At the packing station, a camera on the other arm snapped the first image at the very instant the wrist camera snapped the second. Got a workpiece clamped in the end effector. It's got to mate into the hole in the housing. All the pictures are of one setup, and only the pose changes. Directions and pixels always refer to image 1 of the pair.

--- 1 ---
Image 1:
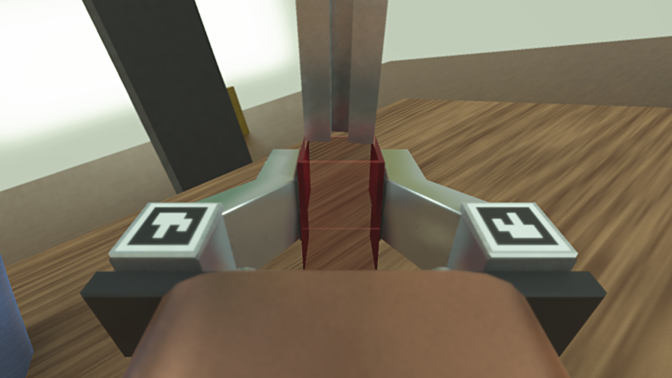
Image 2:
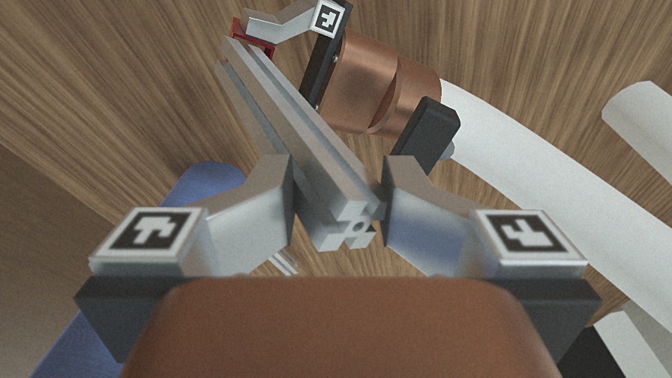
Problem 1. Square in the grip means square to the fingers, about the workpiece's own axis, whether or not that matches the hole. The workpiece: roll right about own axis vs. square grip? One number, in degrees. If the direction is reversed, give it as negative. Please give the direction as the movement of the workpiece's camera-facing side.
-29
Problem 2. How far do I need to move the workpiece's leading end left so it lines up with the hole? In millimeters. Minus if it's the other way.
+0.1
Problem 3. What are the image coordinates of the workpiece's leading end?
[340, 124]
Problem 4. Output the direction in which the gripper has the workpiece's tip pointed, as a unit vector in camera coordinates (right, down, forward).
[-0.01, 0.73, 0.68]
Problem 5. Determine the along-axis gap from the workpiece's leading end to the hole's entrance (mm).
5.4

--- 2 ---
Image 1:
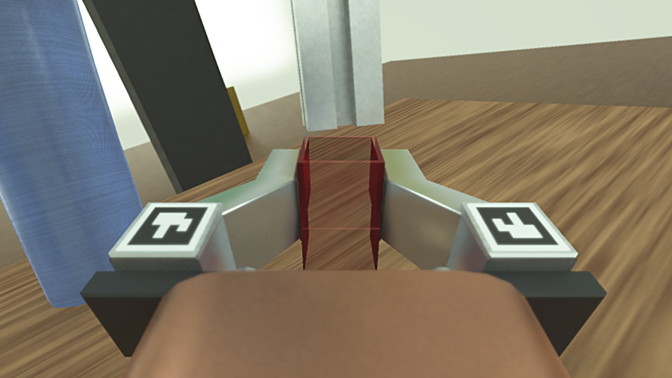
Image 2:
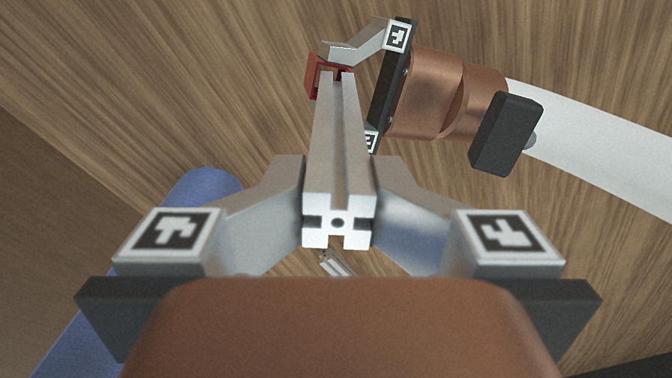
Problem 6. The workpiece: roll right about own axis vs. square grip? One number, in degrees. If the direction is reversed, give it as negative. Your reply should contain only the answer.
-3
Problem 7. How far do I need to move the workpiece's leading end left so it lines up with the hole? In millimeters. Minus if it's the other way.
-0.1
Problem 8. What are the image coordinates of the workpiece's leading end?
[340, 124]
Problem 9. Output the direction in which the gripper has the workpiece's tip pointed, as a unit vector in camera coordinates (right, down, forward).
[0.09, 0.95, 0.29]
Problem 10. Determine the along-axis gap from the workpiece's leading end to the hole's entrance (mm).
7.8

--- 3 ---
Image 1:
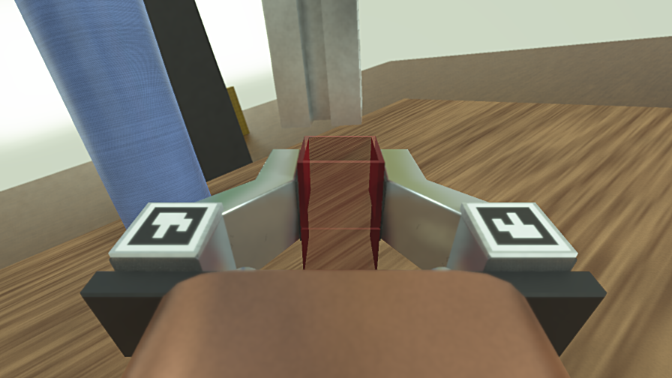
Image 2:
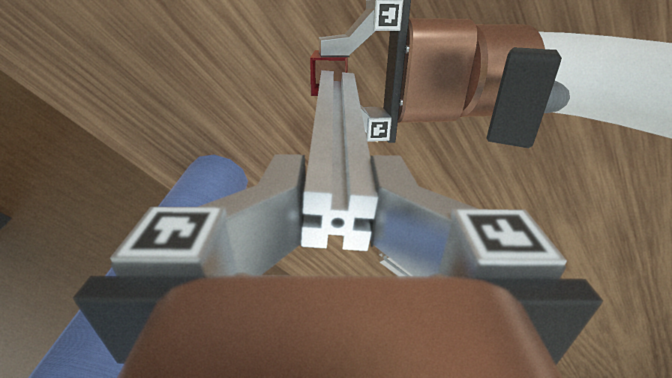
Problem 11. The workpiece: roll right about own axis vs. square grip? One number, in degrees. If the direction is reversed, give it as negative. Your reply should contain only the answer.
-5
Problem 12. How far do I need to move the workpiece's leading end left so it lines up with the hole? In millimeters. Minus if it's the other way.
-4.3
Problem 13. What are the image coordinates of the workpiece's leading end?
[325, 115]
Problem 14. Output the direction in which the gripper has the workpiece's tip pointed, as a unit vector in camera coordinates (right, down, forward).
[0.08, 0.88, 0.47]
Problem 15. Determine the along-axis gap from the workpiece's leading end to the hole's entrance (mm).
11.2

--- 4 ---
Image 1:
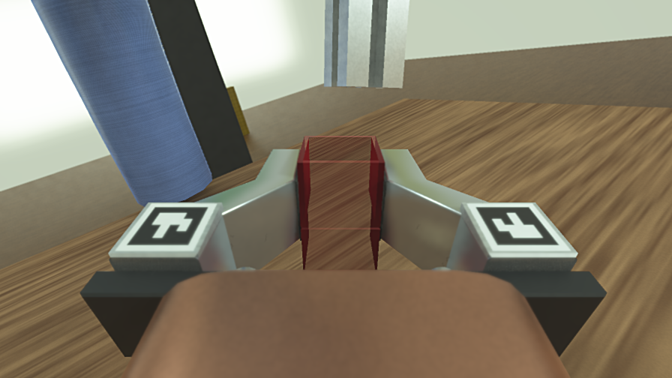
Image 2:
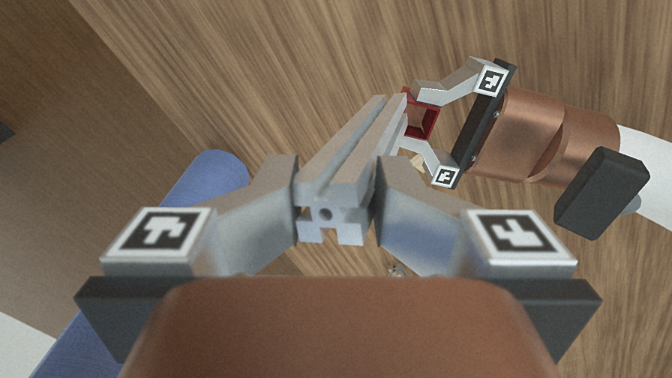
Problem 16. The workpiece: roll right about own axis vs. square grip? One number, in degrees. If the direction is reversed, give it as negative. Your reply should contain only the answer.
+9
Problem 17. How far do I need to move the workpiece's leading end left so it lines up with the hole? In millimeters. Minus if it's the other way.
+6.3
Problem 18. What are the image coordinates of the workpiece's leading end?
[361, 87]
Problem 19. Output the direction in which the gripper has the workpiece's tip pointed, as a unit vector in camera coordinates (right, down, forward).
[-0.02, 0.96, 0.29]
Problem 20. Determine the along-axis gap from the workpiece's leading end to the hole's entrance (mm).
14.3

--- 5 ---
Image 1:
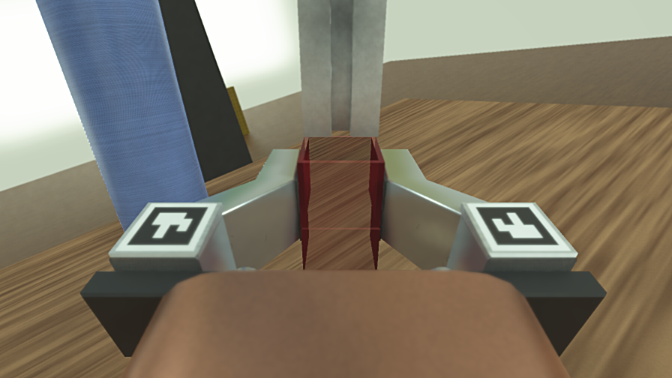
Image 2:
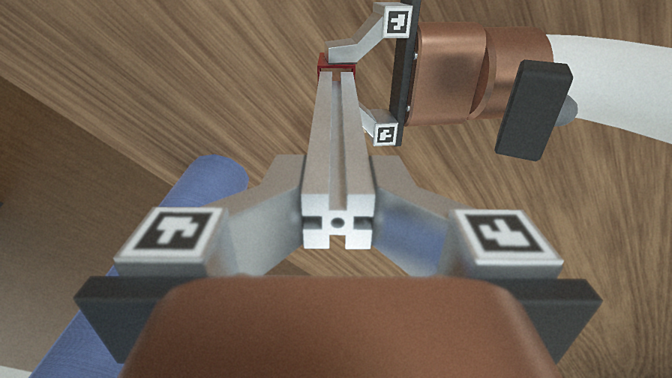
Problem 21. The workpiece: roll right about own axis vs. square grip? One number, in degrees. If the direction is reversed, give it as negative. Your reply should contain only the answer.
0
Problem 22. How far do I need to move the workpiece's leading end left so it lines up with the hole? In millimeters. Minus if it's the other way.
0.0
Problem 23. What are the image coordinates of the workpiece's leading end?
[340, 126]
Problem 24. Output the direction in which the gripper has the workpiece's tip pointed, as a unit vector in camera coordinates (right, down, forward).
[0.00, 0.89, 0.45]
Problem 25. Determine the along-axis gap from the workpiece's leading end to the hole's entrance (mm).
6.6
